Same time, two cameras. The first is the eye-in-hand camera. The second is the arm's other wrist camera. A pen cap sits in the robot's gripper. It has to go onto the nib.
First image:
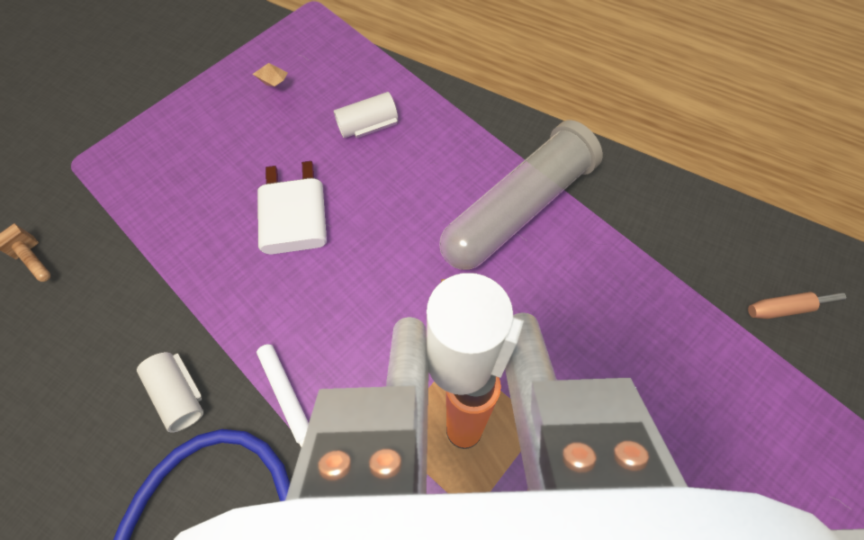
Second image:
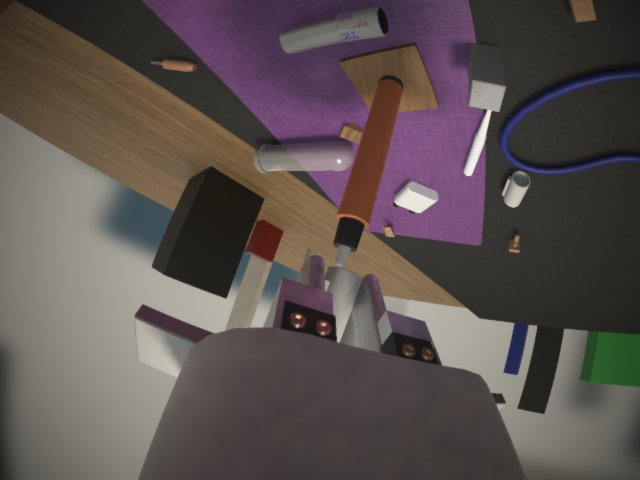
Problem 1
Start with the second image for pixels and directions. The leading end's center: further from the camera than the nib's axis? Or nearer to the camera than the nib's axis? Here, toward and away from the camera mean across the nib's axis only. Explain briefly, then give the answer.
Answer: The second image: leading end at x=345, y=272, nib at x=339, y=264
The first image: leading end at x=460, y=361, nib at x=476, y=367
Let g be the gap along the axis, d the offset away from the second image's camera, and s the offset to the right in the second image
s ≈ 4.0 mm
In the second image it looks 2.7 mm out along the axis: 0.98 g + 0.2 d = 2.7
In the first image it looks 0.6 mm out along the axis: 0.24 g + 0.84 d - 0.49 s = 0.6
Solving: g = 2.3 mm, d = 2.4 mm
Final answer: Further

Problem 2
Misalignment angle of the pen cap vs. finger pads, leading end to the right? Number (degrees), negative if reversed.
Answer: 3

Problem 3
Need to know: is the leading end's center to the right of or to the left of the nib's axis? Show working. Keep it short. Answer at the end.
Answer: Leading end at x=345, y=272, nib at x=339, y=264
Gap along the axis ≈ 2.3 mm
Pushed straight on, it lands at x=346, y=268
Its miss has a component of 8.2 px to the right
Scale that way ≈ 2.04 px/mm
Offset = 8.2 / 2.04 = 4.0 mm
Final answer: Right
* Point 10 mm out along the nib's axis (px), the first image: x=478, y=358
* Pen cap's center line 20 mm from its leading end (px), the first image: x=464, y=337
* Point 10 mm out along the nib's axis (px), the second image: x=333, y=284
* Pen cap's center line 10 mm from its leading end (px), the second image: x=338, y=291
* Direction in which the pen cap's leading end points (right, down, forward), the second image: [0.35, -0.91, 0.23]
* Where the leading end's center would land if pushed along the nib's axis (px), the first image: x=460, y=363

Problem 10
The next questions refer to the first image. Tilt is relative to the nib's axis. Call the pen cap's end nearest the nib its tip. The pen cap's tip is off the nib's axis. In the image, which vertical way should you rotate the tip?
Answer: Up

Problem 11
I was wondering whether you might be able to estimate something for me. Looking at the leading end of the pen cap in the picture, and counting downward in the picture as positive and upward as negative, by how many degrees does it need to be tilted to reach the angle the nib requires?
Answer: -2°
